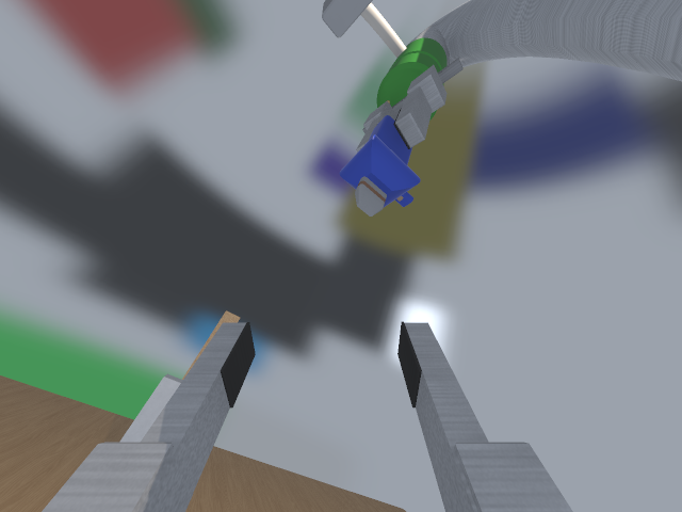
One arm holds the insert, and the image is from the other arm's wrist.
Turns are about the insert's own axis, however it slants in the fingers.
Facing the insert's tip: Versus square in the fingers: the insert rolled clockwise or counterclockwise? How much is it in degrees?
12.2 degrees counterclockwise

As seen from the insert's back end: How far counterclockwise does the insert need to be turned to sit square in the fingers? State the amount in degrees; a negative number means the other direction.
12.2
